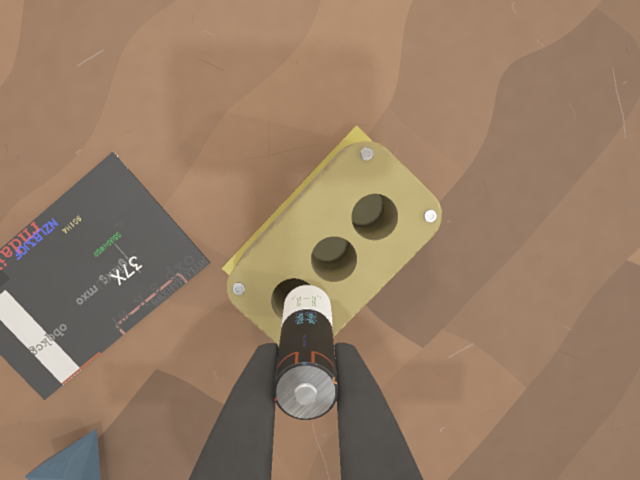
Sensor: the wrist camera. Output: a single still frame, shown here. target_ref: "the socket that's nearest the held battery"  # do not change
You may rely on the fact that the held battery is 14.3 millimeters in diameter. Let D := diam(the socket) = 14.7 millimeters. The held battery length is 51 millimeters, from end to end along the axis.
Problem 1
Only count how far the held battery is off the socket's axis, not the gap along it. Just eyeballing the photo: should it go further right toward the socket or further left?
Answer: It should go further left.
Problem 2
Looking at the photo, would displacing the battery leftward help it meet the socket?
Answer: Yes
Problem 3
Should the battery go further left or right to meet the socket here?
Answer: left
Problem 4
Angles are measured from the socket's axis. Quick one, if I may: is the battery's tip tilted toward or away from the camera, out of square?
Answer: Toward
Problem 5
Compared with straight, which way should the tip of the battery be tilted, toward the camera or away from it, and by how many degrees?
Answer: Away from the camera, 6.1°
